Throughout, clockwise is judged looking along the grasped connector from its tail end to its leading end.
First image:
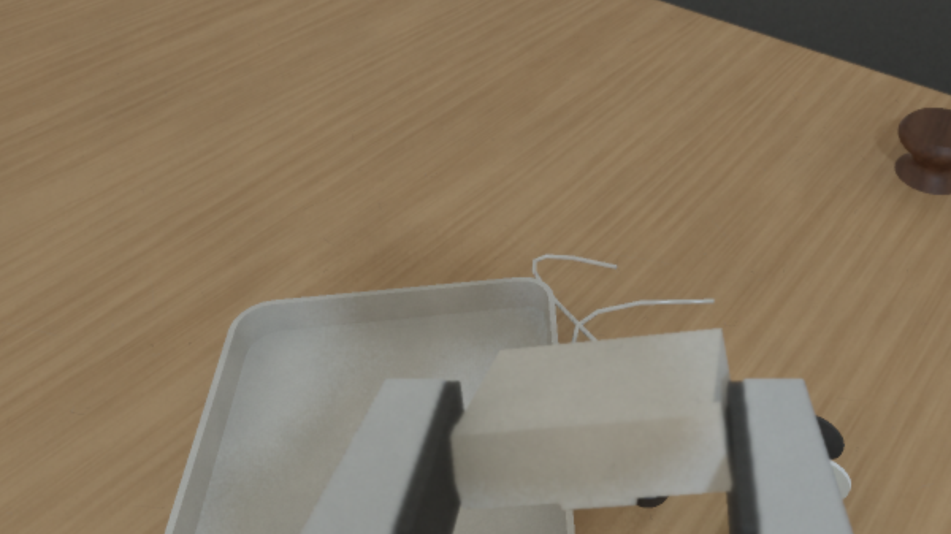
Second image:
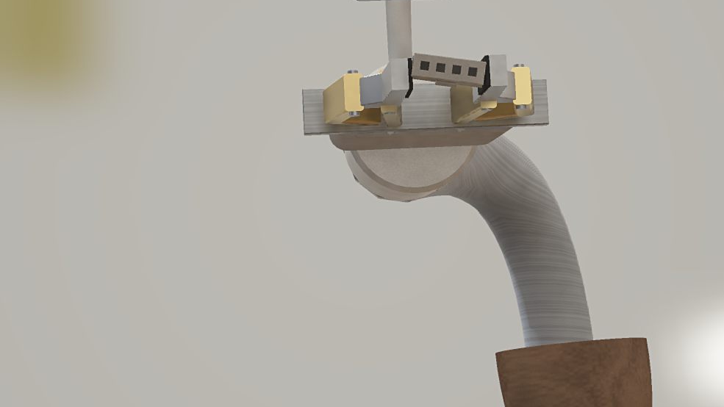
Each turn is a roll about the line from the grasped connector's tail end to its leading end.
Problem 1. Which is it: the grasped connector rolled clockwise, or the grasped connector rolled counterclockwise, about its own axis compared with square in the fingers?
Counterclockwise

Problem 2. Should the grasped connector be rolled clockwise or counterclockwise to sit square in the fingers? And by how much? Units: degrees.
10° clockwise
